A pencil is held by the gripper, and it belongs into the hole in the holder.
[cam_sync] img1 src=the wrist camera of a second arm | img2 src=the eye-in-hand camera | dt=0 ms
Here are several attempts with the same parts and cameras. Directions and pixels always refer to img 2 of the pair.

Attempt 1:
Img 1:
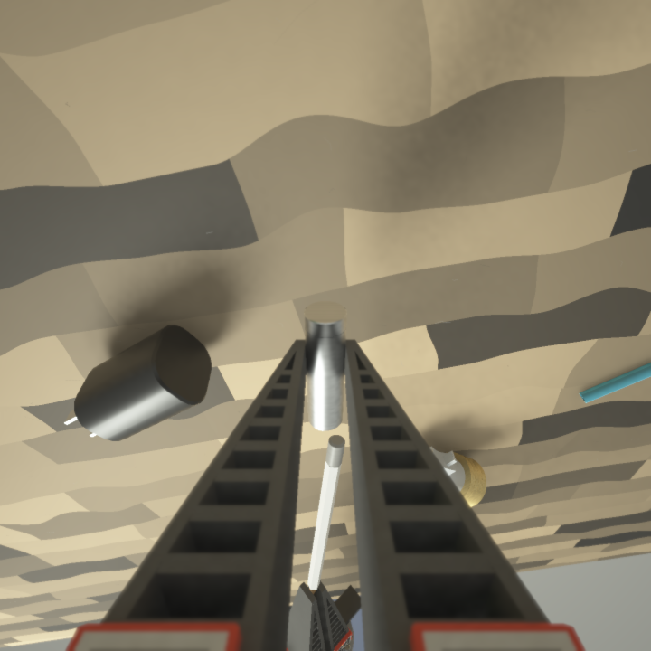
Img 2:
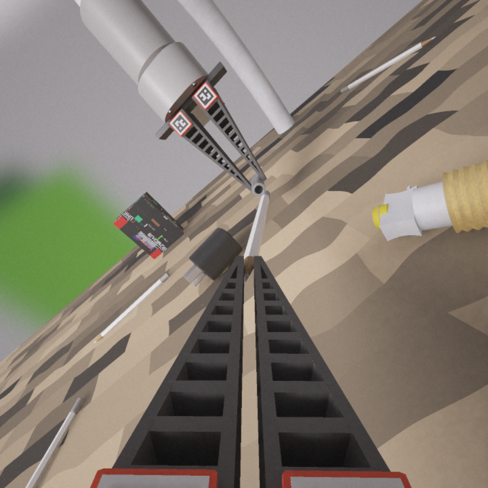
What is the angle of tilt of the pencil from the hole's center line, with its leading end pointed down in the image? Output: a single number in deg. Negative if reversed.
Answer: -0.6

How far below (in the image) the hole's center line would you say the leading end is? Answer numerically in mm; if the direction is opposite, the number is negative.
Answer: -0.7

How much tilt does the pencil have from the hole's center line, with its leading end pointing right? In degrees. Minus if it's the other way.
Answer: 7.1
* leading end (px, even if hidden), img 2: (266,194)

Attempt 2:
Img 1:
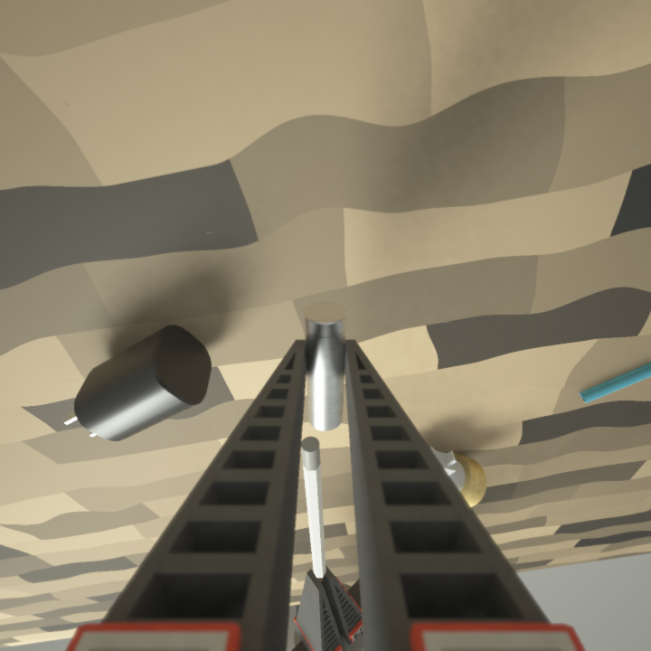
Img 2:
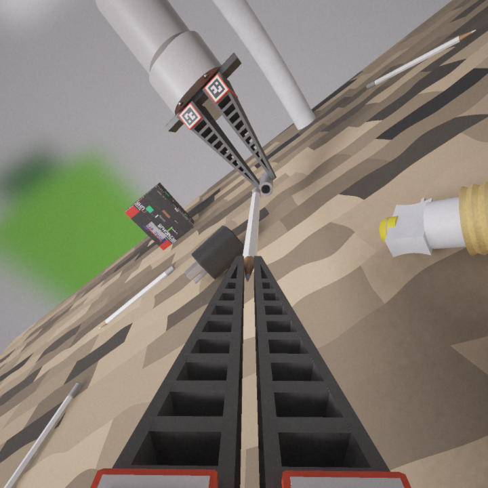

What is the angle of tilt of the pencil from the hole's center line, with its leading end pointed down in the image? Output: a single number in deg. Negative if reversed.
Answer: -0.1

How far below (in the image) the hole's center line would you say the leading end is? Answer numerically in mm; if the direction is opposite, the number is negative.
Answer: -0.2

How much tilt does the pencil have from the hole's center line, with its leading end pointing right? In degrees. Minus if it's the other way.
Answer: -1.7
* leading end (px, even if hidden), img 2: (256,191)

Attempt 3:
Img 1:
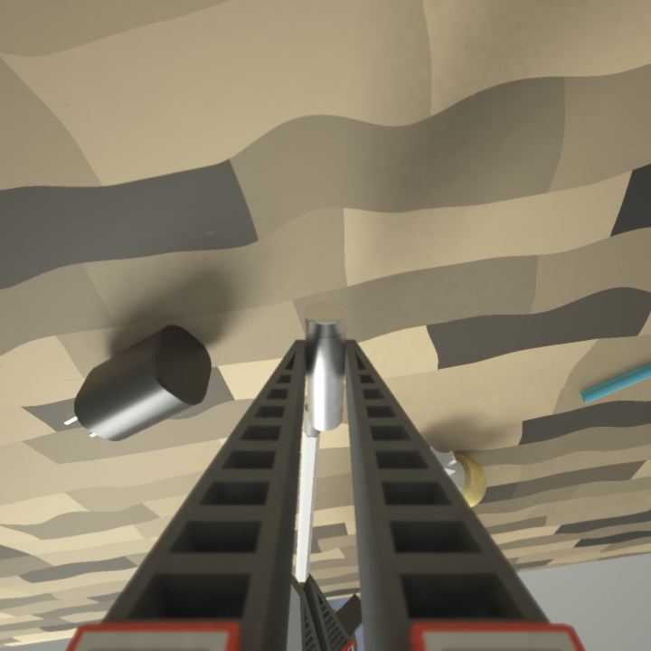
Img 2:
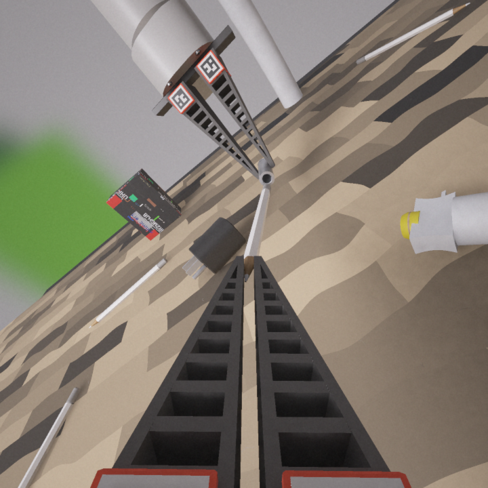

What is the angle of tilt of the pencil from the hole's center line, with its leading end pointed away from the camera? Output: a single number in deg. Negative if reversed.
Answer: 4.2

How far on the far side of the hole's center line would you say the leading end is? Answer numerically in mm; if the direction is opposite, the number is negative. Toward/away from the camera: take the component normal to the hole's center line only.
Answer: 7.9

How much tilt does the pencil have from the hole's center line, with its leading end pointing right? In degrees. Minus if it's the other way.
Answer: 6.5
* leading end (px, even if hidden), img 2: (267,187)

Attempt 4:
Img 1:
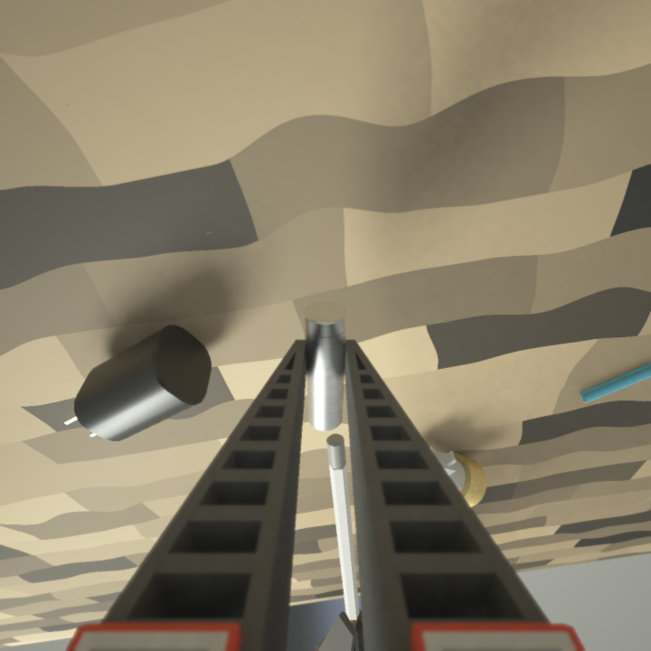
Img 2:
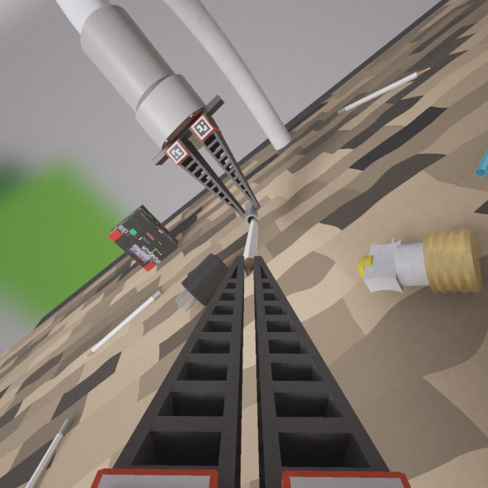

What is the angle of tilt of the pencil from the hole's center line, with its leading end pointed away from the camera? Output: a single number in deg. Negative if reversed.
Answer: 11.2

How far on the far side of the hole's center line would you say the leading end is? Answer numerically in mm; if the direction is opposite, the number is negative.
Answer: -3.0

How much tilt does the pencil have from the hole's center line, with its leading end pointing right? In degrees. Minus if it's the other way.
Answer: 1.9
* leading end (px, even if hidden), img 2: (254,221)

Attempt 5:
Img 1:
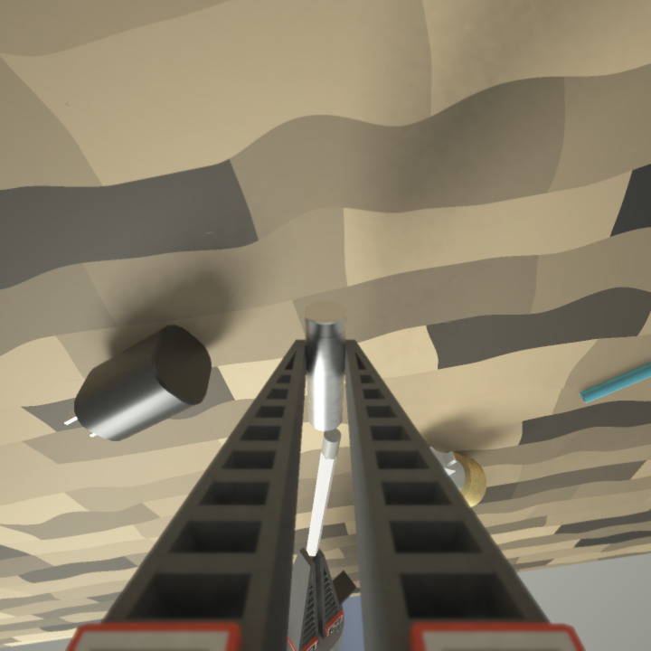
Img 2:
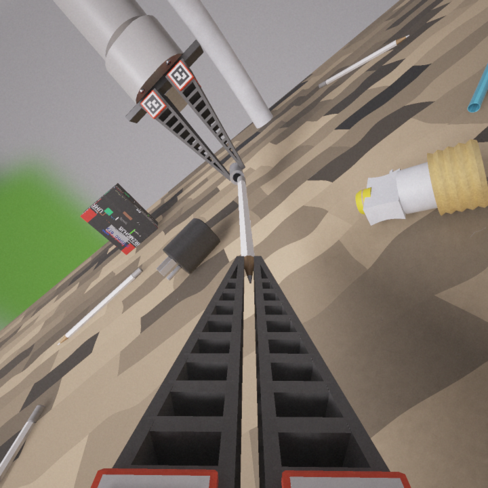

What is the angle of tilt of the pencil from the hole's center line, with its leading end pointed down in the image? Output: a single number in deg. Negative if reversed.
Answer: -6.3

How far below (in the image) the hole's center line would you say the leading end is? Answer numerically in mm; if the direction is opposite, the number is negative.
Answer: -0.8

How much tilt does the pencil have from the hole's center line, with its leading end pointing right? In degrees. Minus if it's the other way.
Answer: 1.5
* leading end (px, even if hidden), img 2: (241,179)

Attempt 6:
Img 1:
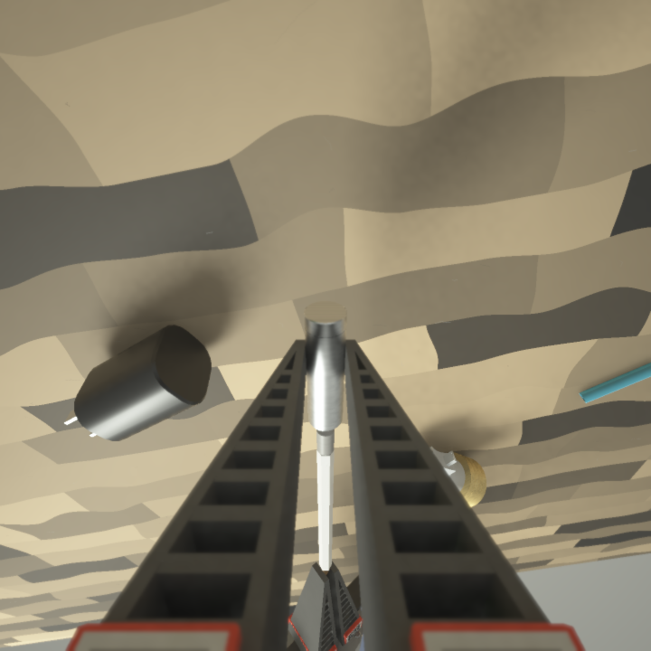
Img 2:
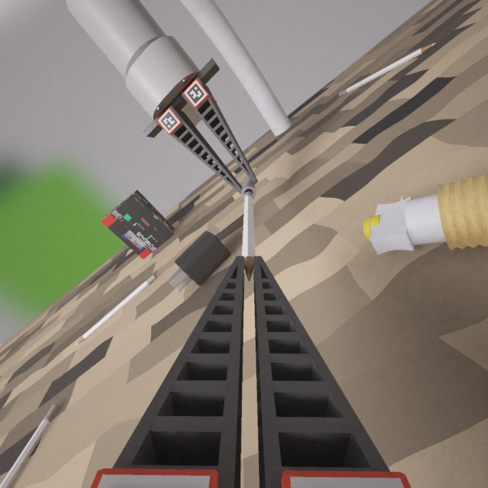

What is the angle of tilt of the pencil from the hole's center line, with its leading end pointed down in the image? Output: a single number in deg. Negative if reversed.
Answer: 0.0

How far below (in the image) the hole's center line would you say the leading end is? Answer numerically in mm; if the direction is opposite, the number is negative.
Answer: 0.0

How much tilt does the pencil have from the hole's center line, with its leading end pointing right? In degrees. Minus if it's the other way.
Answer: 0.0
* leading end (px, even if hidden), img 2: (248,195)
